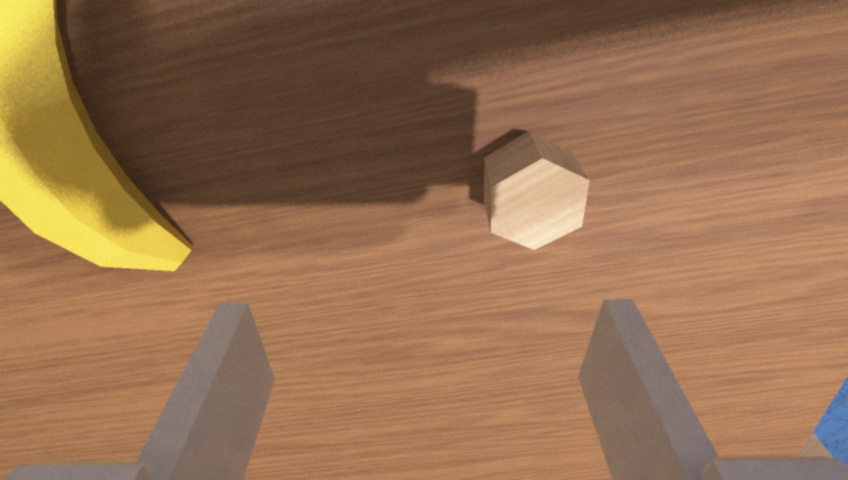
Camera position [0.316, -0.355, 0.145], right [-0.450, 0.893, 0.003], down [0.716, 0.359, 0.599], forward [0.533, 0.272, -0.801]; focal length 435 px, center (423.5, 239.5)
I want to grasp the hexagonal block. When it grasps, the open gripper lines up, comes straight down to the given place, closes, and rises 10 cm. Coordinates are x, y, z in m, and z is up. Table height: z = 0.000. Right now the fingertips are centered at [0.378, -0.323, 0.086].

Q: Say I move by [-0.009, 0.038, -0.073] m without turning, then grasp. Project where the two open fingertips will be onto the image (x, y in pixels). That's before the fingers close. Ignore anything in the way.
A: [438, 196] and [628, 194]

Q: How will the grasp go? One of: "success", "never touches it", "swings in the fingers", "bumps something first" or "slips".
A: success

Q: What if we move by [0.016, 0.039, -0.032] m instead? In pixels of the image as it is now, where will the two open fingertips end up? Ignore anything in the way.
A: [405, 327] and [622, 325]

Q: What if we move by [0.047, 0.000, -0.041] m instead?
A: [263, 329] and [460, 327]
